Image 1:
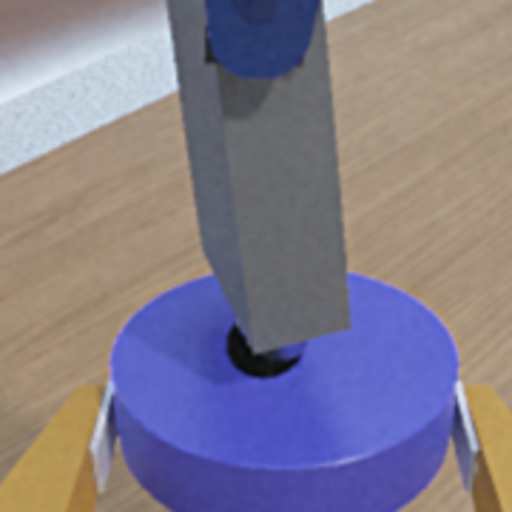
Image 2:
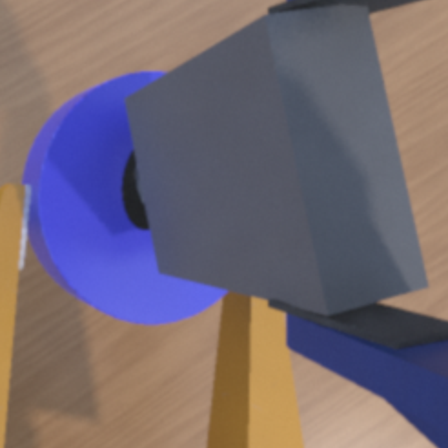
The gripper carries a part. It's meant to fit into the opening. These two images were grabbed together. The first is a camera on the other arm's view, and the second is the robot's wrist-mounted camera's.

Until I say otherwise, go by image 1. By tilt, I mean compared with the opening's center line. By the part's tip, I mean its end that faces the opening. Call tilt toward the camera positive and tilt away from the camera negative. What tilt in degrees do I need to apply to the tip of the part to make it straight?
-2.5°

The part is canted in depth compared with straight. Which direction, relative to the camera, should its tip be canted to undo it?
Away from the camera

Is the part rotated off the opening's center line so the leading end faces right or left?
Right

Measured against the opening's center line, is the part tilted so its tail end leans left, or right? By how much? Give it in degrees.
Left, 5.8°

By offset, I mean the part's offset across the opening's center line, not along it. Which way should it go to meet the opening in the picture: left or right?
Left

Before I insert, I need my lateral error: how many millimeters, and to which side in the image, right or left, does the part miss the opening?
2 mm, right

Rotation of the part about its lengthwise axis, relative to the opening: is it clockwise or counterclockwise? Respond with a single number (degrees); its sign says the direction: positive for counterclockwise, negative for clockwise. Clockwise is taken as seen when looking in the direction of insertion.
16.7

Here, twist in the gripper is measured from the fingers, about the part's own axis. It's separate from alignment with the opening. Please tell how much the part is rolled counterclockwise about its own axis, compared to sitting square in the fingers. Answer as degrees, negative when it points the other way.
9.9
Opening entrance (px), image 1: [265, 342]
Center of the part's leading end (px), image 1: [275, 334]
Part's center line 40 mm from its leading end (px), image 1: [249, 120]
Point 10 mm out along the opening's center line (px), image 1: [264, 294]
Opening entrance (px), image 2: [148, 184]
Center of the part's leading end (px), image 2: [157, 181]
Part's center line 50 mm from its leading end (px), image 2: [274, 163]
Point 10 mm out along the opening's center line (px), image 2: [168, 184]
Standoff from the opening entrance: 1 mm
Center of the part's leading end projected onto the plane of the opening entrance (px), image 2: [155, 181]
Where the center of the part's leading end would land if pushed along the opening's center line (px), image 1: [275, 339]

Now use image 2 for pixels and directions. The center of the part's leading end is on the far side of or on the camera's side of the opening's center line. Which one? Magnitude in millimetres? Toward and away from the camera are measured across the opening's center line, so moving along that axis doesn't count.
Far side, 2 mm

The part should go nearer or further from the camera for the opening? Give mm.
Nearer, 2 mm.

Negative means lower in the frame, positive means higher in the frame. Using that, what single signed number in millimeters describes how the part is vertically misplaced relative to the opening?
+1 mm
